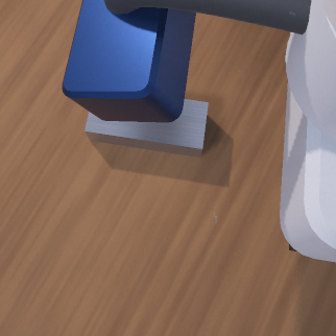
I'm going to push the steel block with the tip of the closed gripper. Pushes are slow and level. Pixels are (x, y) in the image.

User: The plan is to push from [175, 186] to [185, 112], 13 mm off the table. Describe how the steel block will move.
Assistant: It slides, and turns counterclockwise by about 30° (seen from above).
